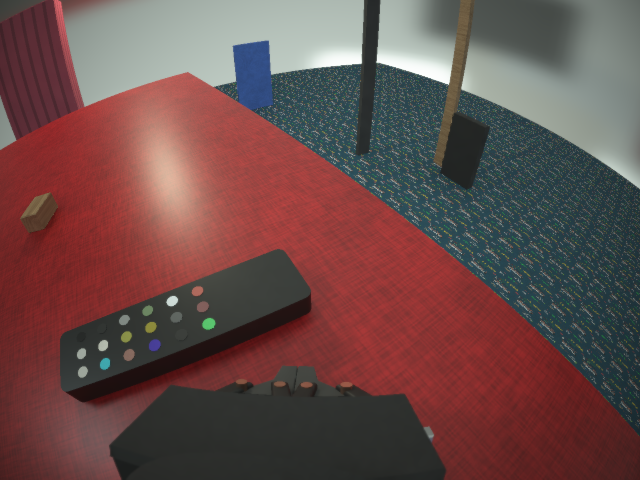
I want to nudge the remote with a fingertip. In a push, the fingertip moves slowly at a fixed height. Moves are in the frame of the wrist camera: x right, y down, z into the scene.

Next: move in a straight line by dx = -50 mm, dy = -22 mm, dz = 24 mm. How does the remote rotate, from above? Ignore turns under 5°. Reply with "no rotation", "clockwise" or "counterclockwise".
counterclockwise

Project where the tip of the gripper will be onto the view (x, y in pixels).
(209, 317)

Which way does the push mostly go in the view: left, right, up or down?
left

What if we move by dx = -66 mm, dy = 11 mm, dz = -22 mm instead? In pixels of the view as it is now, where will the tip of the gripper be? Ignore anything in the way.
(152, 407)
